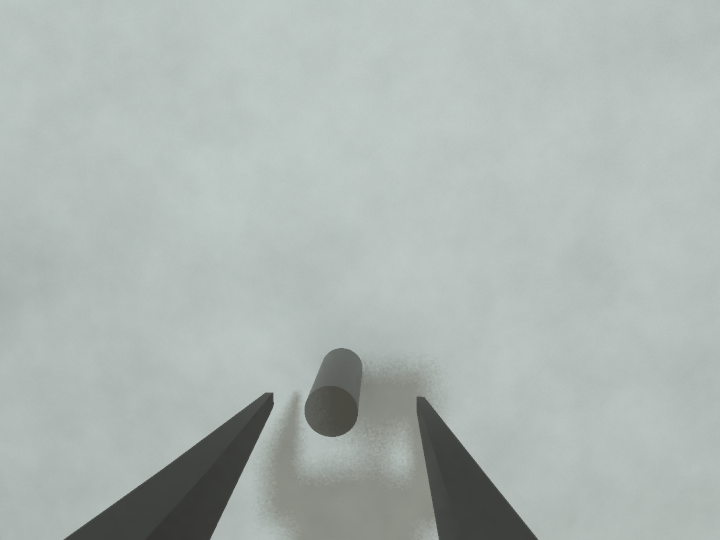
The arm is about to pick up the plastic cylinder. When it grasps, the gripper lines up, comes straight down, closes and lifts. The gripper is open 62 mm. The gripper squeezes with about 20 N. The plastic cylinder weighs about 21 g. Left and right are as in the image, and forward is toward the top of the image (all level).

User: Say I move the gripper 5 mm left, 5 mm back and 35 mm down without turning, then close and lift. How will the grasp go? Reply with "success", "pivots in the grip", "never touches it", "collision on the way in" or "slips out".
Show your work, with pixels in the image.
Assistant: Open fingertips: (282, 377) and (398, 379)
Their height above the table: 20 mm
Way in: clear.
The fingers overlap it by 31 mm from their tips.
Width at the pads: 23 mm
Once gripped, the pads press on it head-on.
Weight: about 21 g
Center of mass: (337, 386), 2 mm horizontally from the middle of where it's gripped
The pads can hold that.
Answer: success

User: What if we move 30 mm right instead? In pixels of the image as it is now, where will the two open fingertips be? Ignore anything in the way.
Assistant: (342, 400) and (488, 404)

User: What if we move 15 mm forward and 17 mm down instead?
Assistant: (283, 352) and (413, 355)

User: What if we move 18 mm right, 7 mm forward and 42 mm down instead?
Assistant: (327, 352) and (441, 354)

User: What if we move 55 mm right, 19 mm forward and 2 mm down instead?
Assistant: (401, 357) and (548, 360)
